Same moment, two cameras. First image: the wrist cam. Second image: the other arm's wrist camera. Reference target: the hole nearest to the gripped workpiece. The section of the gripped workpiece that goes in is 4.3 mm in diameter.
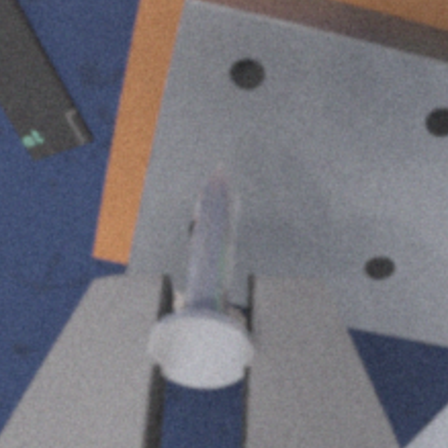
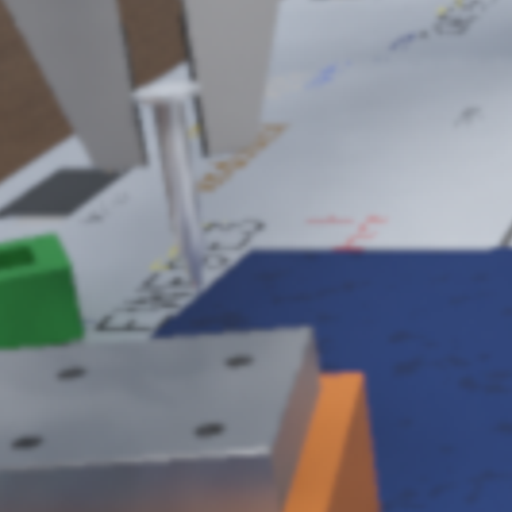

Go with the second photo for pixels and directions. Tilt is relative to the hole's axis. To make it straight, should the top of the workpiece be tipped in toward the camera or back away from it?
It should be tipped 1.9 degrees in toward the camera.

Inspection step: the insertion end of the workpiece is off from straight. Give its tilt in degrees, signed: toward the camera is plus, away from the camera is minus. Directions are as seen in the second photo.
1.9°

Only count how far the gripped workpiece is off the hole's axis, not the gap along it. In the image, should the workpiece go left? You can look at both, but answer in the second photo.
Yes

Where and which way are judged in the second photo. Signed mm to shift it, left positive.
1.5 mm

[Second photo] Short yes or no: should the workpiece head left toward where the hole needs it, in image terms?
Yes
